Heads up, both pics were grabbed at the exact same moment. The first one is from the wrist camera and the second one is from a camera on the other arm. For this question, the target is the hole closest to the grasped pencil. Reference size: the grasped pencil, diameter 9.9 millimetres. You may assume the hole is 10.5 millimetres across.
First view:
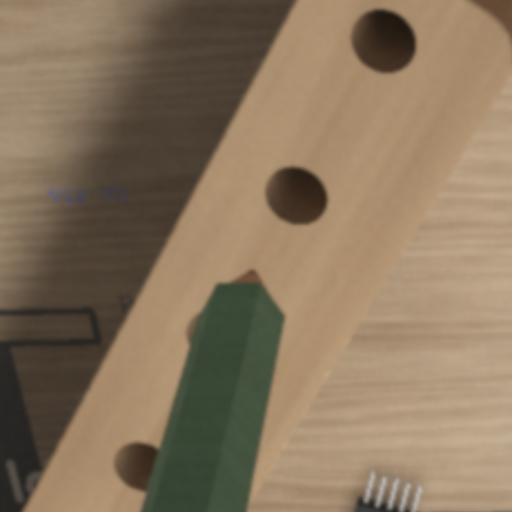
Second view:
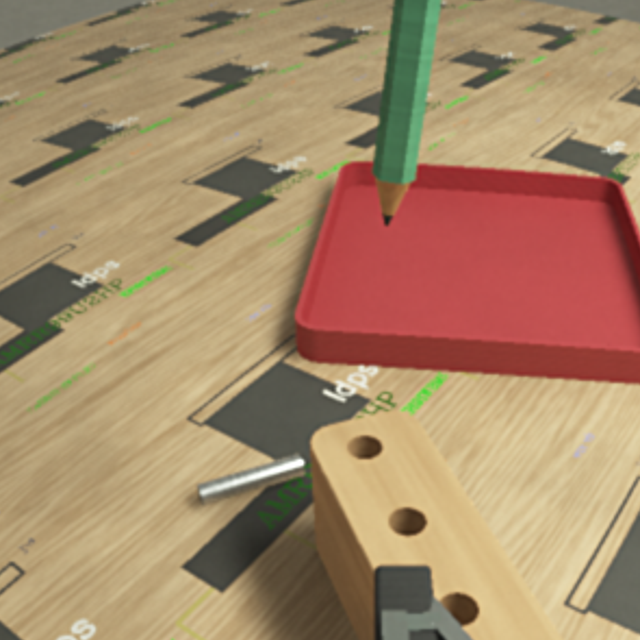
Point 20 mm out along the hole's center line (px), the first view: (358, 78)
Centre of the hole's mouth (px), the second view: (364, 447)
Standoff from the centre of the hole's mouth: 75.4 mm
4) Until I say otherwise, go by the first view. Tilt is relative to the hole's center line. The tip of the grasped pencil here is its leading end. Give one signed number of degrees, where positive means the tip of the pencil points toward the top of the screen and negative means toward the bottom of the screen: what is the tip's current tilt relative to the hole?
2.0
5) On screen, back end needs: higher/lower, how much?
Higher, 2.0°
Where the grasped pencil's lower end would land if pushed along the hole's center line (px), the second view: (381, 462)
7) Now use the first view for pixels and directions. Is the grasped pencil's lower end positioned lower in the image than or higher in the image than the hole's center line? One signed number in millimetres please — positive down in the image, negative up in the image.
7.6
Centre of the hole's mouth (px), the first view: (383, 41)
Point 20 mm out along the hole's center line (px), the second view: (365, 393)
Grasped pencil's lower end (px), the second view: (386, 225)
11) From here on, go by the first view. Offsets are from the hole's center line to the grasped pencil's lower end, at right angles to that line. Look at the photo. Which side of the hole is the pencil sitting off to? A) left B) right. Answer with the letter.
A
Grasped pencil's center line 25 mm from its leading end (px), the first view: (228, 369)
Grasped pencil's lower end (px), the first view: (252, 273)
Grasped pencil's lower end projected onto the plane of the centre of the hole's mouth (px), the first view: (373, 88)
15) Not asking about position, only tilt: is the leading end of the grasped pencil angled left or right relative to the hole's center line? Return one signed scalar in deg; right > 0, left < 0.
-8.4
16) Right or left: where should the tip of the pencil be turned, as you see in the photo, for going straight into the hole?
right
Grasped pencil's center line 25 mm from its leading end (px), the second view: (400, 121)
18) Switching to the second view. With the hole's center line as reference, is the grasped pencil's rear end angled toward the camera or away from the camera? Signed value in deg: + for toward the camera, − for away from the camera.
-5.9
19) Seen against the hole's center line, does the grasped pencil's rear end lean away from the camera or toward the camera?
Away
